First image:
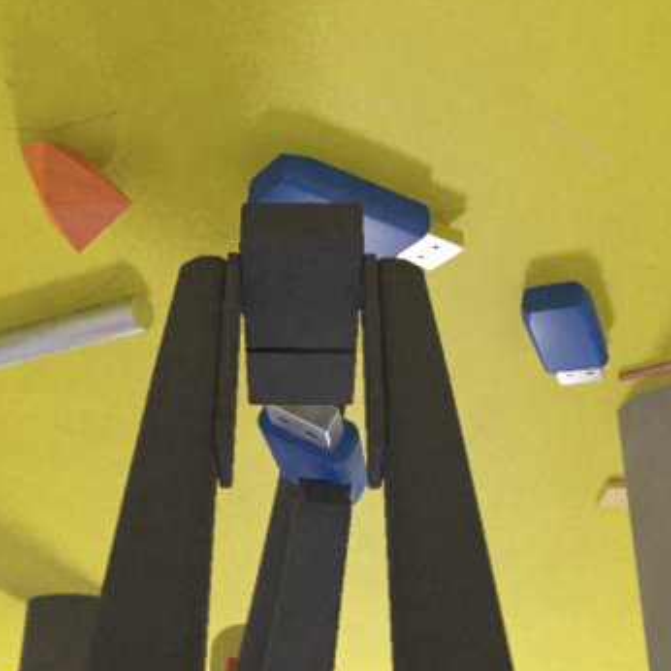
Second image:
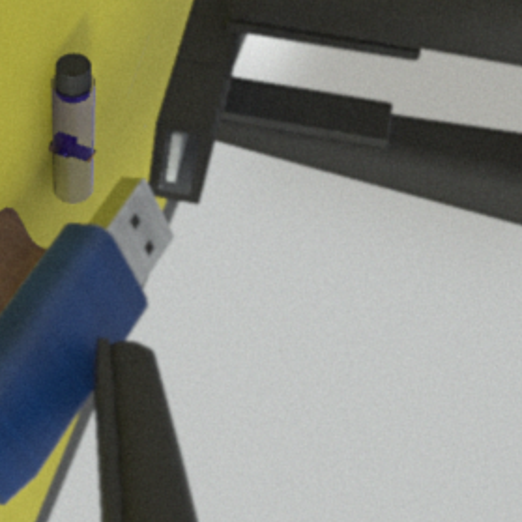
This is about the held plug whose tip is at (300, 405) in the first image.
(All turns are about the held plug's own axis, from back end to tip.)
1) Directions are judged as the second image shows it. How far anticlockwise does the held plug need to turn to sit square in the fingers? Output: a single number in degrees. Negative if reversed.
-33
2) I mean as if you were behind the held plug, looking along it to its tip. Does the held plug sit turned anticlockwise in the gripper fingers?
yes
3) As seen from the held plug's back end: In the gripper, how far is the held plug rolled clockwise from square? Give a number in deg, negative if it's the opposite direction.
-33
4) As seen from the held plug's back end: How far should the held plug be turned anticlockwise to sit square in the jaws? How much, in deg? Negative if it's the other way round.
-33
